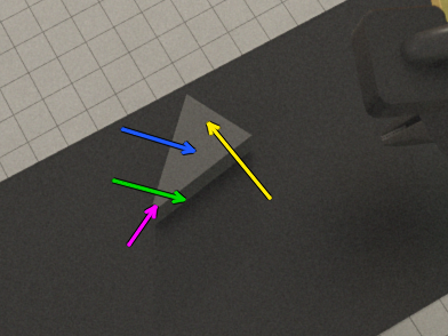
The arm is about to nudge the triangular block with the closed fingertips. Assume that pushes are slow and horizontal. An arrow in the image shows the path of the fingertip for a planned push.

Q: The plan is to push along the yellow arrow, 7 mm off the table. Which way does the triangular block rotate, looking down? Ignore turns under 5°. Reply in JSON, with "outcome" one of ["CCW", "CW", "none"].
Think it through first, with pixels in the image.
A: The push goes from (269, 197) to (208, 123).
In the image, it goes mostly up.
The center of mass is at (197, 154). Projected to the push's height, it's at (198, 158).
The push's line passes right of the center of mass.
Pushing up, right of the center of mass, turns it counterclockwise.
Answer: {"outcome": "CCW"}
